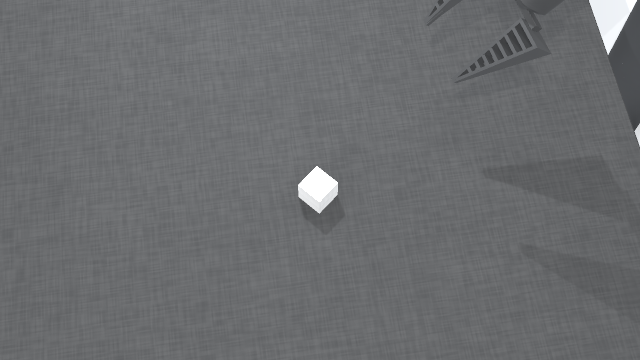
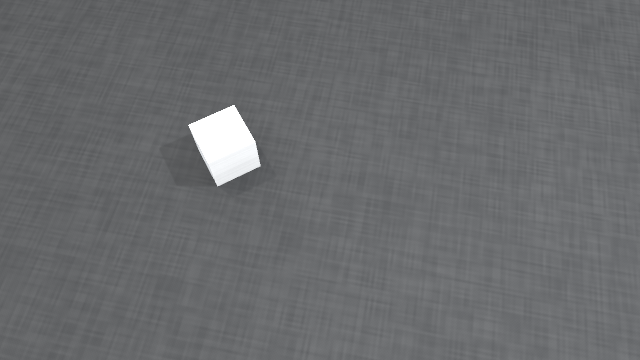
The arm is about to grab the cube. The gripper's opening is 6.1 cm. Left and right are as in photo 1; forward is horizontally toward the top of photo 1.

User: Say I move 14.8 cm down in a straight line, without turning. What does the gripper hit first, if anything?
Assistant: The table
